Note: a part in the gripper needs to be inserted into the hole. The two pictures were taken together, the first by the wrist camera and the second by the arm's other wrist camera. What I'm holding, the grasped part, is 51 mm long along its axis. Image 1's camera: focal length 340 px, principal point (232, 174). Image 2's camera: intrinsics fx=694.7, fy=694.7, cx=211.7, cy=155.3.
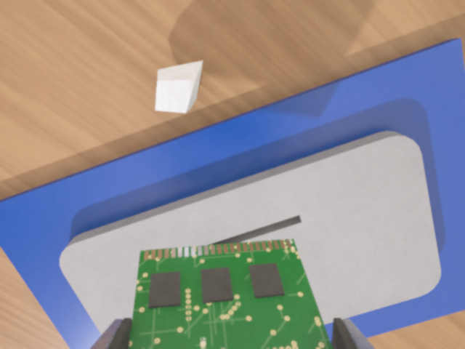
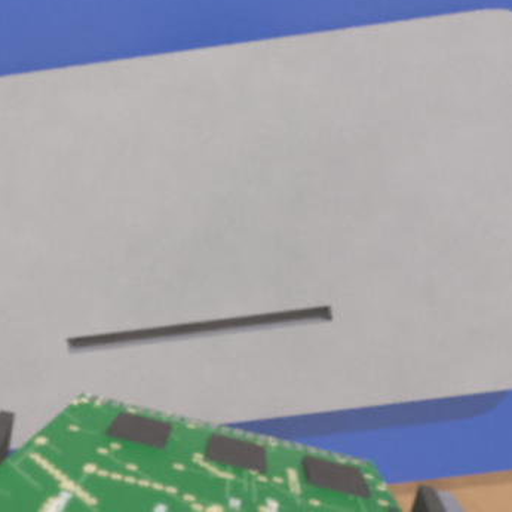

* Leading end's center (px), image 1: (218, 245)
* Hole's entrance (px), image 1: (236, 239)
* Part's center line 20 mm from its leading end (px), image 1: (225, 302)
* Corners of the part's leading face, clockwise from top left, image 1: (141, 249), (291, 238), (291, 241), (142, 253)
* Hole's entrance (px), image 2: (198, 329)
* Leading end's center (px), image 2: (224, 431)
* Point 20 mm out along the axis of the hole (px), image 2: (194, 382)
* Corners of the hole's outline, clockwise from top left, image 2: (65, 338), (330, 305), (332, 321), (68, 354)
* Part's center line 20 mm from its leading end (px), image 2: (219, 468)
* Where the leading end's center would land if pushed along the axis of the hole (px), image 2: (223, 377)
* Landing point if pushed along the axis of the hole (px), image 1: (219, 219)

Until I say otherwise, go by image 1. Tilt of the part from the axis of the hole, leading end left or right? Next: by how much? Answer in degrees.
5° left

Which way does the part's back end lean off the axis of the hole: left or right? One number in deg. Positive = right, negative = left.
5

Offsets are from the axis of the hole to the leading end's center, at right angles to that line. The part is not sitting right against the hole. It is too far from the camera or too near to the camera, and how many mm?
Too near to the camera, by 8.6 mm.

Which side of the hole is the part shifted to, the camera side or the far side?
The camera side, 8.6 mm.

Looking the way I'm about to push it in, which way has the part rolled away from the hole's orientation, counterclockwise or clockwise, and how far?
Clockwise, 19°.

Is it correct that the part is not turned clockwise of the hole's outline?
No

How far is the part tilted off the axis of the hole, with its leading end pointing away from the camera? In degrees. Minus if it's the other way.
-17

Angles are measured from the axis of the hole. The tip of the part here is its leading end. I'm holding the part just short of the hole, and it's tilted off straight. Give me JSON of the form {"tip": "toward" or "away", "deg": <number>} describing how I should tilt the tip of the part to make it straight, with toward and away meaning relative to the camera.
{"tip": "away", "deg": 17}
